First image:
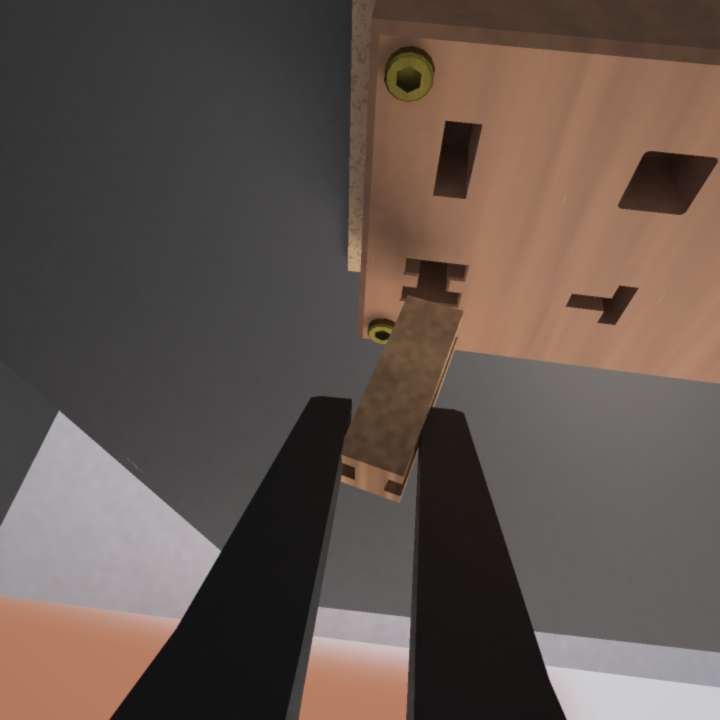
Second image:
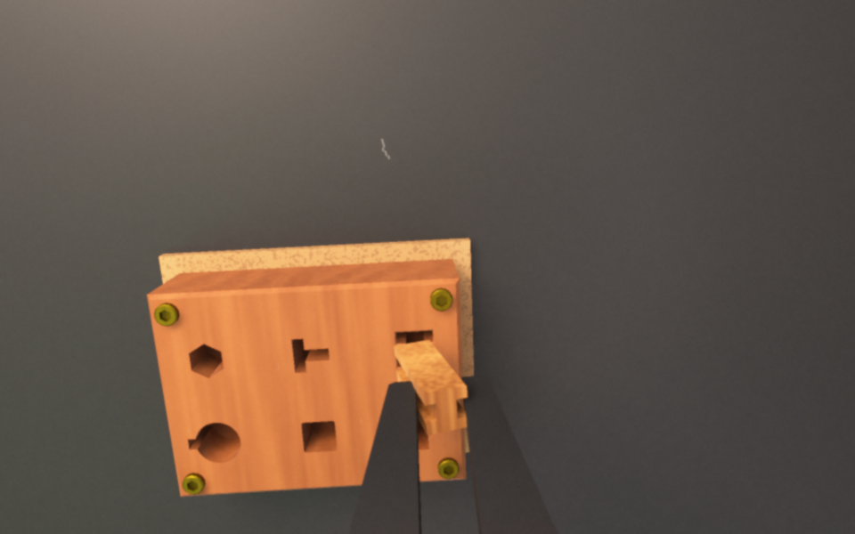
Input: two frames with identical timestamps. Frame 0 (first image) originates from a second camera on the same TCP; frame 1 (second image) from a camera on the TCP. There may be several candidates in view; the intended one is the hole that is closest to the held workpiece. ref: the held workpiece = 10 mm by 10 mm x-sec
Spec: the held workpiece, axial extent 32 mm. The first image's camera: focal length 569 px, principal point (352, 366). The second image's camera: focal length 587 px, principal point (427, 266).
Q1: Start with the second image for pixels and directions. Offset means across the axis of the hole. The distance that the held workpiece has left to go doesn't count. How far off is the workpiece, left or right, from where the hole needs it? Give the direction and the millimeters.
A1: 0.7 mm left
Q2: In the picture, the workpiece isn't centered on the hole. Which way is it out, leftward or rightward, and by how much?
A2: Leftward, 0.7 mm
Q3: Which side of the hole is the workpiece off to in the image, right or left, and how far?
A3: Left, 0.7 mm
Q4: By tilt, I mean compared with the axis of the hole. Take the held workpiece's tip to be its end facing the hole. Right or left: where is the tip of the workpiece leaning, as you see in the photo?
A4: left
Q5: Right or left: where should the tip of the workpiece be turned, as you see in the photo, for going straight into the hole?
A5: right
